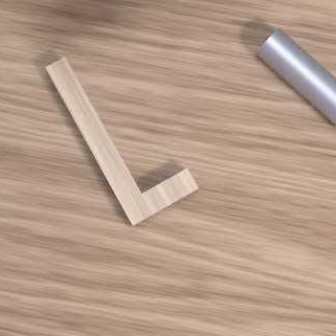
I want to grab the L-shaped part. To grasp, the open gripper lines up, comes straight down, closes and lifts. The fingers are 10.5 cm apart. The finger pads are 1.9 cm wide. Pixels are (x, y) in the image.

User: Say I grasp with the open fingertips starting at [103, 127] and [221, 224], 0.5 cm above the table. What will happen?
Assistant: A finger hits the L-shaped part on the way in.
